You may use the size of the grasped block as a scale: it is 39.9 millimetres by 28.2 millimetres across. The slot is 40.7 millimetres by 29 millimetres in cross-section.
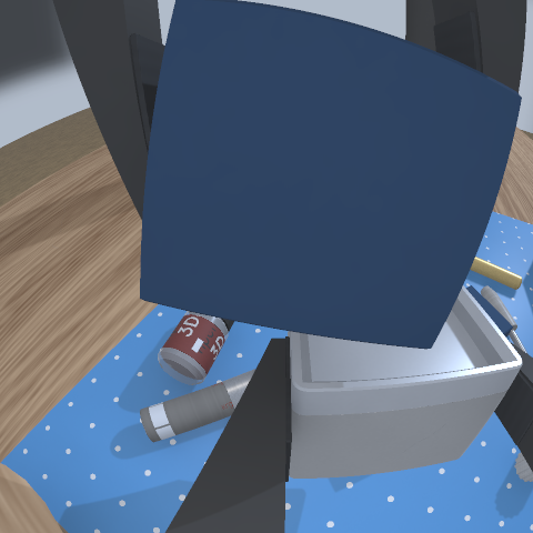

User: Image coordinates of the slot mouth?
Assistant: (401, 320)
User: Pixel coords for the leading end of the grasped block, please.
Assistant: (291, 281)
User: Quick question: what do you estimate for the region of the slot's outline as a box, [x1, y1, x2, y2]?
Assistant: [304, 284, 507, 374]
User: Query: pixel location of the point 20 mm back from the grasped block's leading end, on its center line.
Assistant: (321, 160)
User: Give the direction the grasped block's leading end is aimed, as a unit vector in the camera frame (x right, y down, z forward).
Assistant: [-0.19, 0.91, 0.37]
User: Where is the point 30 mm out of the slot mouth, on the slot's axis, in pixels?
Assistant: (428, 181)
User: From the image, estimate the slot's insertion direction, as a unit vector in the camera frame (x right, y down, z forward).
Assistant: [0.01, 0.92, 0.40]
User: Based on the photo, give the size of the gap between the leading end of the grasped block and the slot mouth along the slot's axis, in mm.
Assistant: 14.2
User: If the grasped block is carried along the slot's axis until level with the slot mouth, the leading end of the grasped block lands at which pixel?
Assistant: (288, 346)
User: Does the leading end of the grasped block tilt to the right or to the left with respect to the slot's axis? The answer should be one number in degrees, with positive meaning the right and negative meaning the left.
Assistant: -11
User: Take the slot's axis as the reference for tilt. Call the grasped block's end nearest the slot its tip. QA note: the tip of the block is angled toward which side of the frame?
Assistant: Left
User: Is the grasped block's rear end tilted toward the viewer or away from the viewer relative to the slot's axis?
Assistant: Away
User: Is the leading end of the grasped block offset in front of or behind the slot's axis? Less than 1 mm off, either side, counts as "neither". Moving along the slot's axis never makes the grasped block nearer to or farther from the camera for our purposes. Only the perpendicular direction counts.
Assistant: In front
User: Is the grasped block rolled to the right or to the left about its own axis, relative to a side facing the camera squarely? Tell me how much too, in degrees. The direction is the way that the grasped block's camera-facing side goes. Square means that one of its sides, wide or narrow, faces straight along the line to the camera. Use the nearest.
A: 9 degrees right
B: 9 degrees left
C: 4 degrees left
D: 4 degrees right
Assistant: A
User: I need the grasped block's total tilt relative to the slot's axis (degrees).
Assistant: 12
